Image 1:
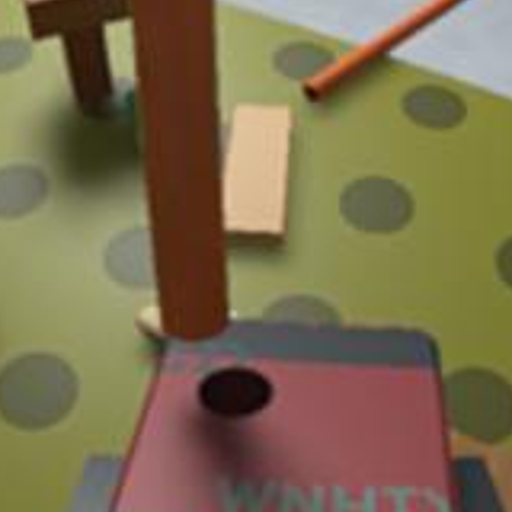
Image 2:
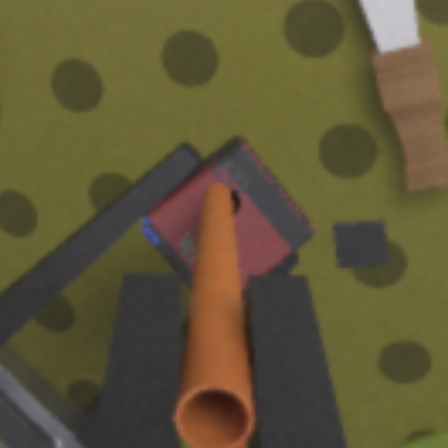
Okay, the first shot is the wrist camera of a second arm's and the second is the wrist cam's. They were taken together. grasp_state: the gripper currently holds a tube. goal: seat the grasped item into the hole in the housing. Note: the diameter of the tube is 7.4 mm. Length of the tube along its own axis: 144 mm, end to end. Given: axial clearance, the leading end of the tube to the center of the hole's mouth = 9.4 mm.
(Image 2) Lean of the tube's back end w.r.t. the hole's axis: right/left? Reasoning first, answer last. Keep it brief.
Tip at (217,196)
50 mm back along its center line: (216,233)
If it were straight, that would be at (224,236)
The difference has a component of 7.5 px left
At about 4.96 px/mm, that's 7.5 / 4.96 = 1.5 mm
Its back end leans asin(1.5 / 50) = 2° that way, so its tip points right
Answer: left

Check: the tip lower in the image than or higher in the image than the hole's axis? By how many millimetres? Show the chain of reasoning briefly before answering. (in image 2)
Tip at (217,196), hole at (225,202)
Gap along the axis ≈ 9.4 mm
Pushed straight in, it lands at (216,191)
Its miss has a component of 11.6 px up in the image
Scale that way ≈ 3.6 px/mm
Offset = 11.6 / 3.6 = 3.2 mm
Answer: 3.2 mm higher

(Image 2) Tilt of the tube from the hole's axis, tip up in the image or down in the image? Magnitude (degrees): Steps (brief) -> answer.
Tip at (217,196)
50 mm back along its center line: (216,233)
If it were straight, that would be at (224,236)
The difference has a component of 2.8 px up in the image
At about 4.78 px/mm, that's 2.8 / 4.78 = 0.6 mm
Its back end leans asin(0.6 / 50) = 1° that way, so its tip points down in the image
Answer: 1° down

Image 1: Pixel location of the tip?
(195,320)

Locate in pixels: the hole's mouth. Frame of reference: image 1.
(235,391)

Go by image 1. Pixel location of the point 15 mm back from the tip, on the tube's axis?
(184,193)

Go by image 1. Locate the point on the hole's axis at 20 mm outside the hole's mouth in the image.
(232,235)

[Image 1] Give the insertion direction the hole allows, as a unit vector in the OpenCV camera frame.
[-0.02, 0.92, 0.39]

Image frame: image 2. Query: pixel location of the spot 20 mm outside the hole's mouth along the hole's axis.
(228,216)

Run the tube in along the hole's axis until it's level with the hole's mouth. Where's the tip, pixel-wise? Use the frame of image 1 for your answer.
(198,387)
